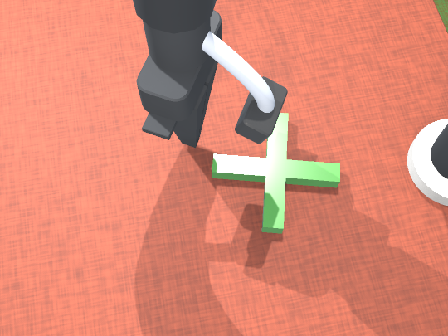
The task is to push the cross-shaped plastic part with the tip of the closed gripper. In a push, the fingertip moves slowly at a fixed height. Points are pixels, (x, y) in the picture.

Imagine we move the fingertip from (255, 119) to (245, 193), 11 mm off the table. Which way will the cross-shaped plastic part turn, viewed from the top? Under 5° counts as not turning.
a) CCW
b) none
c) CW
a
